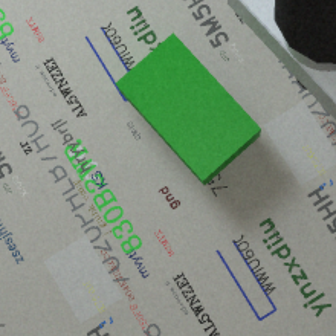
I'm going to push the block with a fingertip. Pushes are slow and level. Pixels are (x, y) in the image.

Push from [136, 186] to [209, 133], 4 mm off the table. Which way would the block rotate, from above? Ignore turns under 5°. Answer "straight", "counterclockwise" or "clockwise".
counterclockwise
